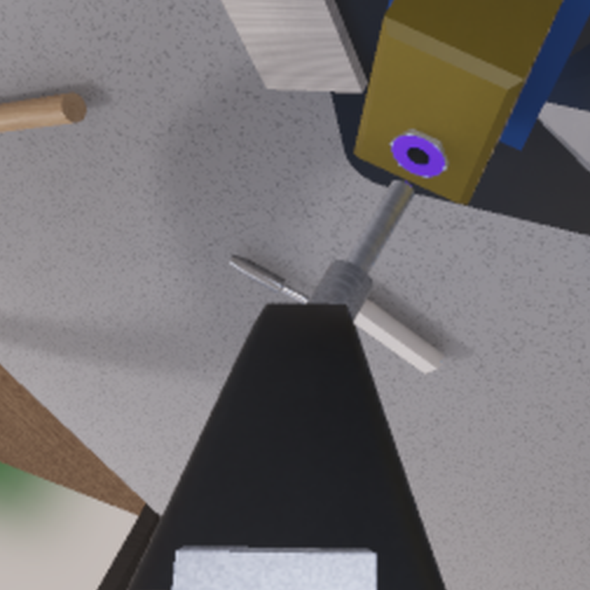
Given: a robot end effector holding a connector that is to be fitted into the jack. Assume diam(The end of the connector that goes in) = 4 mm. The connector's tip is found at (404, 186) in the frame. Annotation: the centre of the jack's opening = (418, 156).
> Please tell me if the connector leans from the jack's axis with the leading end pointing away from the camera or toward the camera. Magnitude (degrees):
1 degree toward
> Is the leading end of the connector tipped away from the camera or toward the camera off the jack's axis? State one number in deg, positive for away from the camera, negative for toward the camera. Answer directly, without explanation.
-1
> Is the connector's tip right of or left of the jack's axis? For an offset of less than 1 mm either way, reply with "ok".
ok
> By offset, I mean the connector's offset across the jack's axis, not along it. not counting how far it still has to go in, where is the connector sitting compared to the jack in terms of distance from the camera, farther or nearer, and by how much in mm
nearer, 9.8 mm
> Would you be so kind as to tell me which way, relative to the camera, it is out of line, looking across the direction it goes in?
Toward the camera
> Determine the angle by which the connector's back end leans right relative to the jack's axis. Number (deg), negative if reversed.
-2
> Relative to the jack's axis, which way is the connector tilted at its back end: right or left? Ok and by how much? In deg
2 degrees left
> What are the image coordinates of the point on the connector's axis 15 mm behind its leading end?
(360, 260)
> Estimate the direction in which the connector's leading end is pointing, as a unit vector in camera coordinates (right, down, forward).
[0.45, -0.81, 0.38]
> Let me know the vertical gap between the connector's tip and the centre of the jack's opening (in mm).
13.8
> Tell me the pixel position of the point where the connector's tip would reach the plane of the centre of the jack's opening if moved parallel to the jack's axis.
(437, 122)
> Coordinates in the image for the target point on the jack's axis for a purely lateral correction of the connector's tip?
(386, 217)
